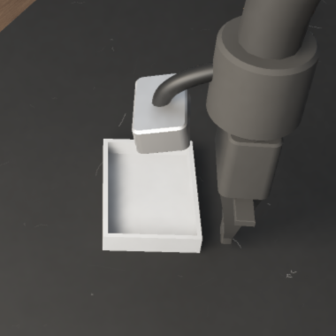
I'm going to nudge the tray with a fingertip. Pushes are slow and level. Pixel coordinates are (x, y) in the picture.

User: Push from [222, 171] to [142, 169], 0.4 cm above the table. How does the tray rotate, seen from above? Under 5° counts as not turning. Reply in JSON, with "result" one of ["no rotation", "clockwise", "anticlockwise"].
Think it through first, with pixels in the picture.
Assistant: In the picture, it goes mostly left.
The center of mass is at [149, 195].
The push's line passes above the center of mass.
Pushing left, above the center of mass, turns it counterclockwise.
Answer: {"result": "anticlockwise"}
